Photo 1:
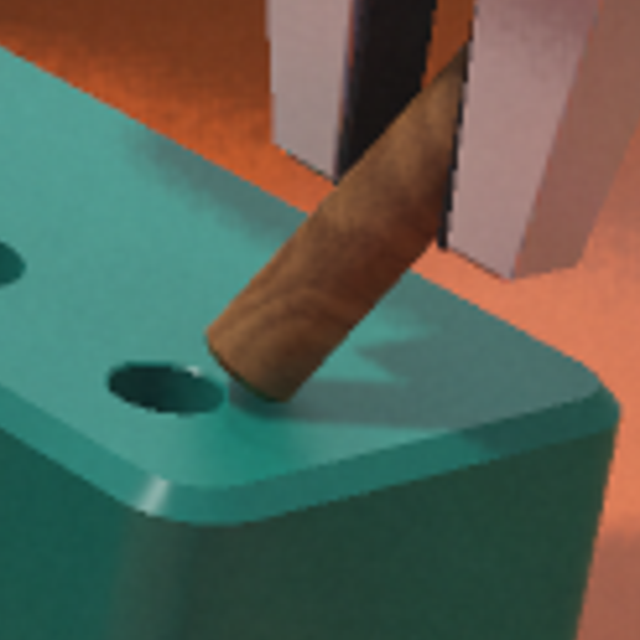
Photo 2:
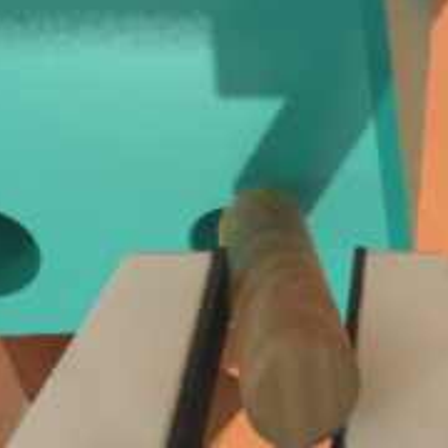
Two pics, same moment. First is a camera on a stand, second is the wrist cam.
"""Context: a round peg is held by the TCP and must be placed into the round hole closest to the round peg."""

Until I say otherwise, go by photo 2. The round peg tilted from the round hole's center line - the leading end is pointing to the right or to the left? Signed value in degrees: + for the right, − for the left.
-8

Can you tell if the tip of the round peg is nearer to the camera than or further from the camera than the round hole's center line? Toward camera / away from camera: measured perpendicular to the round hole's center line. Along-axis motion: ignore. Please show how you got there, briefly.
Photo 2: leading end at (261, 226), round hole at (235, 242)
Photo 1: leading end at (240, 372), round hole at (166, 387)
Let g be the gap along the axis, d the offset away from photo 2's camera, and s the offset to the right in photo 2
s ≈ 2.0 mm
In photo 2 it looks -1.7 mm out along the axis: 0.74 g + 0.67 d - 0.01 s = -1.7
In photo 1 it looks 1.8 mm out along the axis: 0.91 g - 0.2 d - 0.36 s = 1.8
Solving: g = 1.8 mm, d = -4.5 mm
So: Nearer

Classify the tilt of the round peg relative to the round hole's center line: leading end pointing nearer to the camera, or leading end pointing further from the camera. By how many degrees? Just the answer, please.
32° further

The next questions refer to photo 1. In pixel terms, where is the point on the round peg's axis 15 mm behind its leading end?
(382, 216)

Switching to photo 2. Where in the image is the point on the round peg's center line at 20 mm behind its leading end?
(282, 309)

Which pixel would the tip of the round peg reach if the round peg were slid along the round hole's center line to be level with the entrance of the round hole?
(264, 211)

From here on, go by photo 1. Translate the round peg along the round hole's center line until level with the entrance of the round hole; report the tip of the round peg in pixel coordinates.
(236, 395)

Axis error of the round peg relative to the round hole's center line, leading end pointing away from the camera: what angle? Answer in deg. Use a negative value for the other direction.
-9
